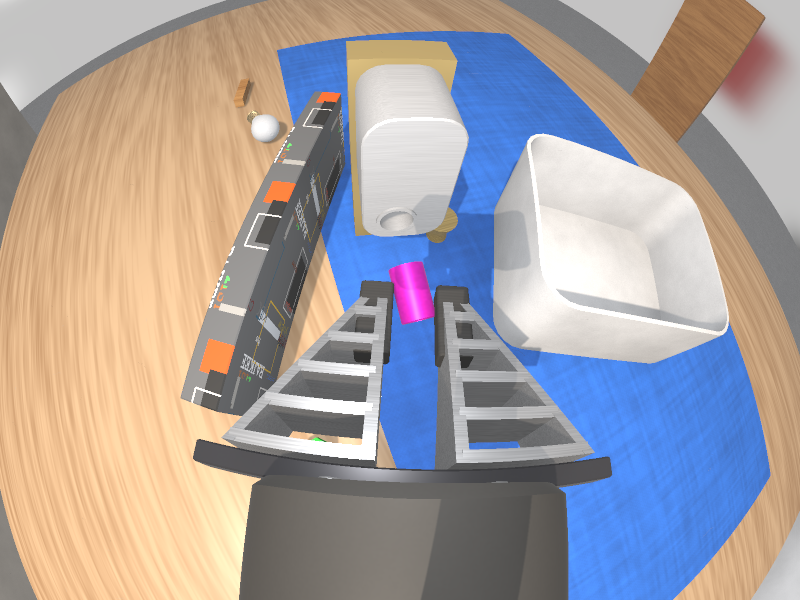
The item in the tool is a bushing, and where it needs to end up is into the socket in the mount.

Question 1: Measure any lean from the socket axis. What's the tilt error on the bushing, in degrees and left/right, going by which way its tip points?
5° left

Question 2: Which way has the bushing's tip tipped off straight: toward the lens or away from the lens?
Toward the lens, by 16°.

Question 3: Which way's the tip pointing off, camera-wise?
Toward the camera.

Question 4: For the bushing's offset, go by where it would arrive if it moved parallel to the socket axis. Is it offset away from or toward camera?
Toward

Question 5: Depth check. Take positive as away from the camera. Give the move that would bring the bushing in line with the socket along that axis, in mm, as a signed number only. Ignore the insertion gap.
+24.9

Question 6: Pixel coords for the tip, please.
(405, 266)

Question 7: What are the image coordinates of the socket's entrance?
(396, 221)

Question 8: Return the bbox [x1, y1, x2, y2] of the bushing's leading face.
[388, 261, 422, 272]

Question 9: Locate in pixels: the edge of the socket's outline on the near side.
(395, 211)

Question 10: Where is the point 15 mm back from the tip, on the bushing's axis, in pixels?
(416, 311)

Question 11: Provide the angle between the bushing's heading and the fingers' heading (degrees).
34°

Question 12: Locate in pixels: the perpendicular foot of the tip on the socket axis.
(408, 295)

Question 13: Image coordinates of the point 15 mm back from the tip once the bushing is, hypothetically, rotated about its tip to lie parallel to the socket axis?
(412, 309)

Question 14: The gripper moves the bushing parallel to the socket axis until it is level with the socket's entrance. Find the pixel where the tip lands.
(392, 185)
